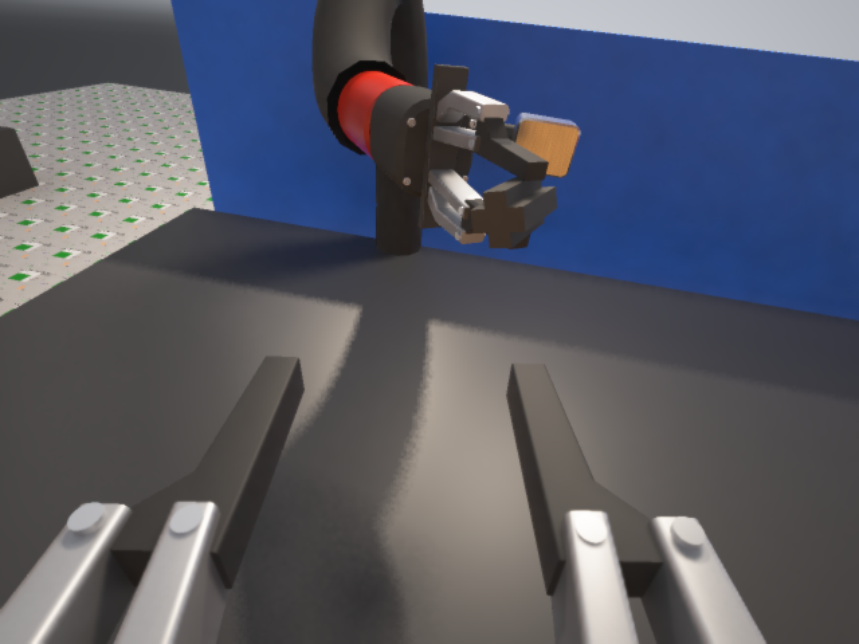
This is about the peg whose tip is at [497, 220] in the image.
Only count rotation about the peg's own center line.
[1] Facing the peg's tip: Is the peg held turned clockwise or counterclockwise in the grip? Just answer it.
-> counterclockwise
